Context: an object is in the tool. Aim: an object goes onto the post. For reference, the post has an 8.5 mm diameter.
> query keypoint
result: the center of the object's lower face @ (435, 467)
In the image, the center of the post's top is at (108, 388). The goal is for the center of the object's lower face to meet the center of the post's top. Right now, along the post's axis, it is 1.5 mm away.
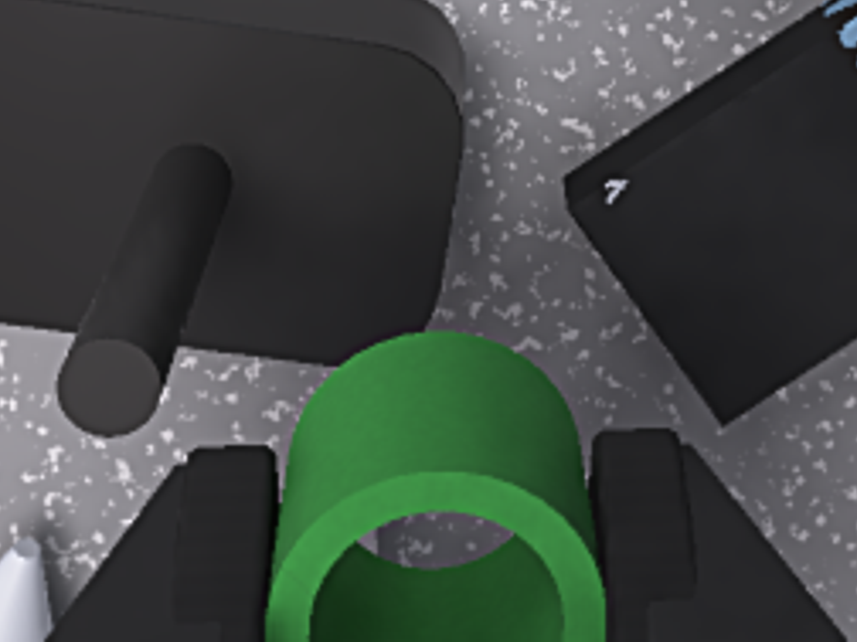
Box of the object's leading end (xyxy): [287, 329, 581, 601]
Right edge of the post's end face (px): (160, 398)
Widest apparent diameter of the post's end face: 105 px
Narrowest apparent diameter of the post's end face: 98 px
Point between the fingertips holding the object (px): (435, 496)
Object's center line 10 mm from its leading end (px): (436, 558)
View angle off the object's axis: 36°
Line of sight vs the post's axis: 35°
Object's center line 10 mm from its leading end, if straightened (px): (431, 555)
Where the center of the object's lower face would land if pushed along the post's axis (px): (435, 455)
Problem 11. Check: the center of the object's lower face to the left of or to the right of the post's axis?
Right
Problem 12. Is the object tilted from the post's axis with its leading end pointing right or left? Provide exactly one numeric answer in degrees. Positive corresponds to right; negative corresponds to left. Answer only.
-2
